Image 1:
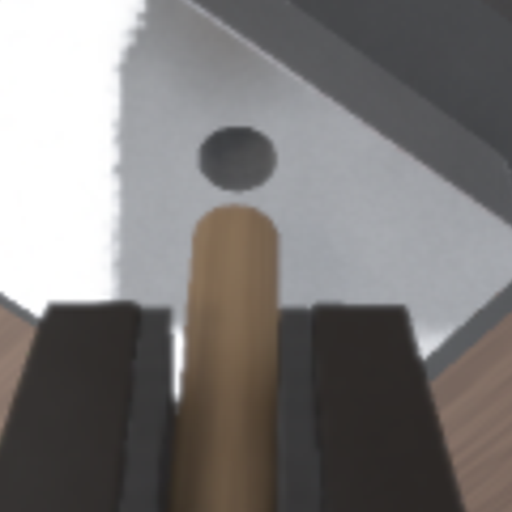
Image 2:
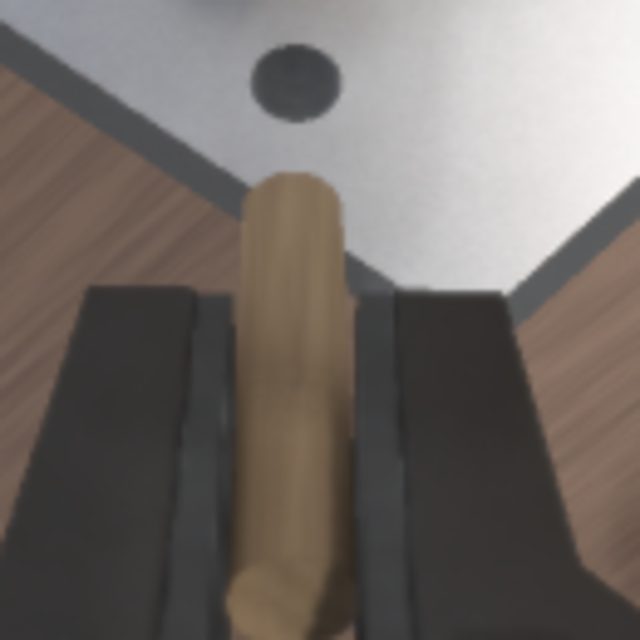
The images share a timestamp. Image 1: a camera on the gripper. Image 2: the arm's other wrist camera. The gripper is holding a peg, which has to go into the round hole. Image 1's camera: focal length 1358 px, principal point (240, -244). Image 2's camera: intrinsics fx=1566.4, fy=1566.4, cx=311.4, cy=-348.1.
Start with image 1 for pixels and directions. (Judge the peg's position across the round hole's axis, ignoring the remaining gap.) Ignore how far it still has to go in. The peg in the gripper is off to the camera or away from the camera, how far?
To the camera, 1.7 mm.

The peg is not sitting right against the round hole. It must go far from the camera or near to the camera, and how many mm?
Far from the camera, by 1.7 mm.

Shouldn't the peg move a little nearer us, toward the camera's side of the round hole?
No
